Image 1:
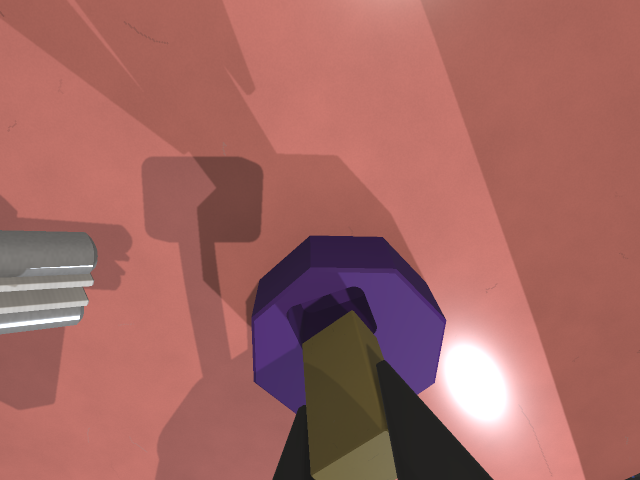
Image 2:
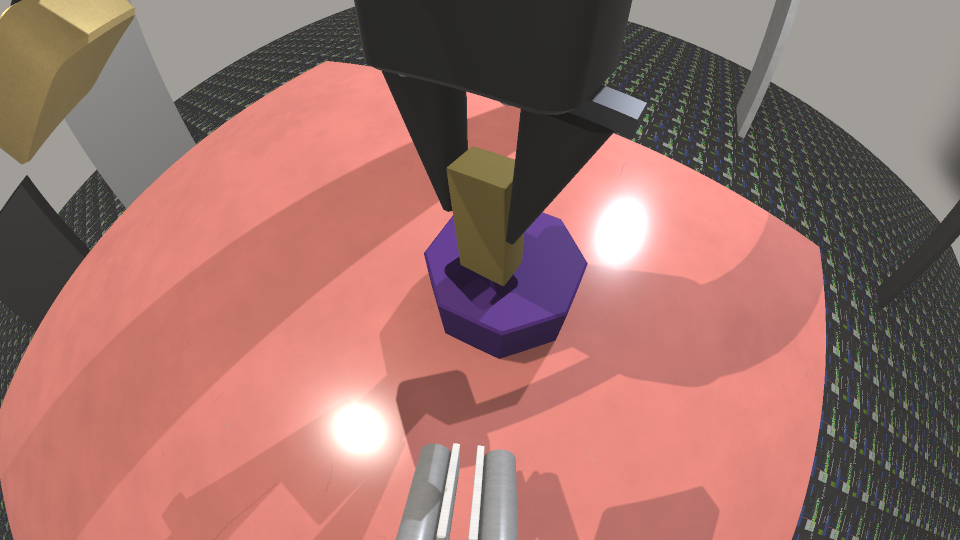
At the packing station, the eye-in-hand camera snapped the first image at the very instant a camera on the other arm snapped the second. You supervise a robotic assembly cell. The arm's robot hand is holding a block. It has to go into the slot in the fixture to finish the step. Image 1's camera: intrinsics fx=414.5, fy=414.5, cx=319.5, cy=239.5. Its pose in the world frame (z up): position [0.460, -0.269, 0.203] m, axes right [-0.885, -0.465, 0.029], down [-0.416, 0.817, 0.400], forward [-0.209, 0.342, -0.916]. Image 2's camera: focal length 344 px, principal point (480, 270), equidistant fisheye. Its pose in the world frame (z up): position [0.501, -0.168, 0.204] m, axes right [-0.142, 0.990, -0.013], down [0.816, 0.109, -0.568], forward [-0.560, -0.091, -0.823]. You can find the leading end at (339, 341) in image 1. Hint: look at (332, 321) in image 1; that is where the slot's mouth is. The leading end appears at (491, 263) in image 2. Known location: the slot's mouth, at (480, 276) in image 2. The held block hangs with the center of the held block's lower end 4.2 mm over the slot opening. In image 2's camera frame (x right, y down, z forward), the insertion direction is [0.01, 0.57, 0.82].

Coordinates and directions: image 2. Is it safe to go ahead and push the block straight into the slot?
Not yet. Tilt the block's back end 2° right and 2° to the near side, pivoting on its leading end. Twist it 16° clockwise, as seen from its back end. Shift the block 5.5 mm left and 5.1 mm to the near side. Then push it straight in.
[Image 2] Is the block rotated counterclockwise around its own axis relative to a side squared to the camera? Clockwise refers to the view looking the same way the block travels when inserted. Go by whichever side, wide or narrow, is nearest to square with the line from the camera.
No
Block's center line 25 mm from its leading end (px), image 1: (348, 382)
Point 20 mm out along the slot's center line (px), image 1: (335, 352)
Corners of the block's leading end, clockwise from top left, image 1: (302, 344), (352, 310), (376, 338), (327, 370)
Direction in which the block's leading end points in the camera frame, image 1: [-0.08, -0.38, 0.92]
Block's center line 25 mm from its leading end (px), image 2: (489, 229)
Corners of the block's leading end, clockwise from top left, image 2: (480, 242), (521, 261), (503, 286), (460, 264)
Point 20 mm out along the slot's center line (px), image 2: (480, 252)
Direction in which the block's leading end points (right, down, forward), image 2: [0.05, 0.60, 0.80]
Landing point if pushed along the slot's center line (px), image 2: (491, 267)
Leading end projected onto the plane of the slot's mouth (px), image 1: (338, 335)
